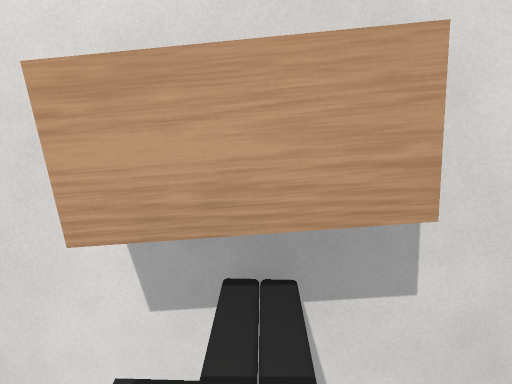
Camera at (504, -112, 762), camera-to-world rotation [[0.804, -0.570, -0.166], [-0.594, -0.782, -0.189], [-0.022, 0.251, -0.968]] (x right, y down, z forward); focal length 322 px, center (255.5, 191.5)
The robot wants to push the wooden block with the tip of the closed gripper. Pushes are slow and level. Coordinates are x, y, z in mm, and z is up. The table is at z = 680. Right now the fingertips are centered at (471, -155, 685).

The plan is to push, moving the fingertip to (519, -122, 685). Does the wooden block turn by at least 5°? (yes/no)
yes

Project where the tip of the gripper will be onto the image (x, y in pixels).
(341, 105)

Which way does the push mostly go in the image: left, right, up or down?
up
